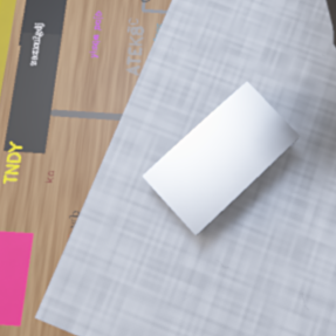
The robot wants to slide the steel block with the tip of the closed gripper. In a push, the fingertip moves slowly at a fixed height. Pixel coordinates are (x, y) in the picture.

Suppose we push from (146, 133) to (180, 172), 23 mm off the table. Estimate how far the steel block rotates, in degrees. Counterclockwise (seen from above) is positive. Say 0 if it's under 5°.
20
